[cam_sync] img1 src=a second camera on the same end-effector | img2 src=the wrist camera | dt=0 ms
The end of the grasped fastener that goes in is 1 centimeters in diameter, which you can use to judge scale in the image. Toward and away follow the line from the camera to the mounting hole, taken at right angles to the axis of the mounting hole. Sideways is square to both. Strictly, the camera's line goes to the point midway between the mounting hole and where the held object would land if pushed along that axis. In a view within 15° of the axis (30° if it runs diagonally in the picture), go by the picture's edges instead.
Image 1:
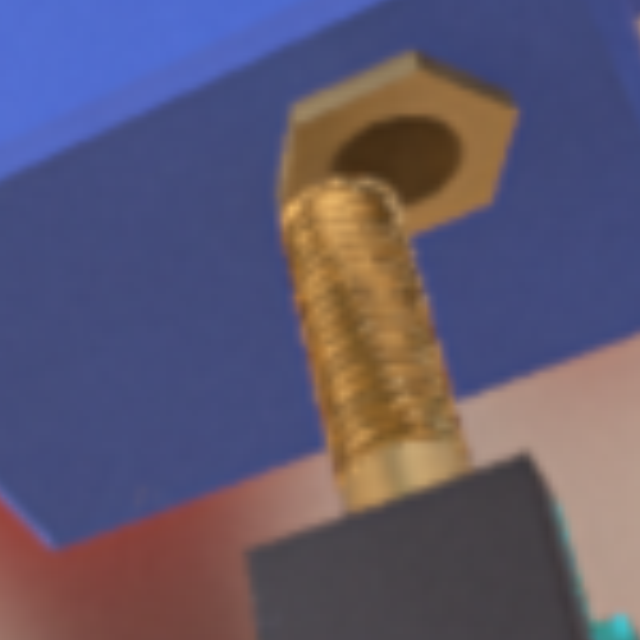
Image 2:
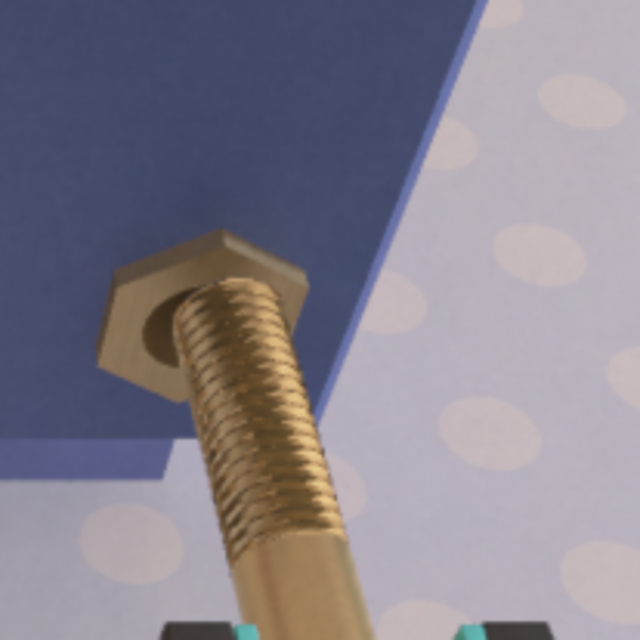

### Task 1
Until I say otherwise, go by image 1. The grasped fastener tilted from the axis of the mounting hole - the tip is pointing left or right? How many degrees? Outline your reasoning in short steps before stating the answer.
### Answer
Tip at (338,217)
20 mm back along its center line: (383,396)
If it were straight, that would be at (380,402)
The difference has a component of 4.6 px right
At about 13.5 px/mm, that's 4.6 / 13.5 = 0.3 mm
Its rear end leans asin(0.3 / 20) = 1° that way, so its tip points left
=> 1° left

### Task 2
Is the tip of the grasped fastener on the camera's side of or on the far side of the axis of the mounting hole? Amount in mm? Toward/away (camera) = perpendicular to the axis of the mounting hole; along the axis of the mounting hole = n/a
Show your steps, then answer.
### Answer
Image 1: tip at (338,217), mounting hole at (395,164)
Image 2: tip at (226,313), mounting hole at (200,328)
Let g be the gap along the axis, d the offset away from image 1's camera, and s the offset to the right in image 1
s ≈ -5.4 mm
In image 1 it looks 2.9 mm out along the axis: 0.72 g + 0.69 d + 0.01 s = 2.9
In image 2 it looks -0.7 mm out along the axis: 0.72 g - 0.37 d + 0.58 s = -0.7
Solving: g = 3.6 mm, d = 0.5 mm
=> 0.5 mm to the far side

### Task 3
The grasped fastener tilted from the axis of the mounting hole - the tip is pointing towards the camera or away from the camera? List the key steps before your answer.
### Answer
Tip at (338,217)
20 mm back along its center line: (383,396)
If it were straight, that would be at (380,402)
The difference has a component of 5.1 px towards the camera
At about 7.94 px/mm, that's 5.1 / 7.94 = 0.6 mm
Its rear end leans asin(0.6 / 20) = 2° that way, so its tip points away from the camera
=> away
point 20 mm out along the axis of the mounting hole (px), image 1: (441,345)
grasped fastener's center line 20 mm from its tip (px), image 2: (269,483)
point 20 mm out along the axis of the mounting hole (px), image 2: (236,488)
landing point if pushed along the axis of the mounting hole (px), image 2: (219,285)
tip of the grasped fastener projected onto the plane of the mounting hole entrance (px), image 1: (331,187)
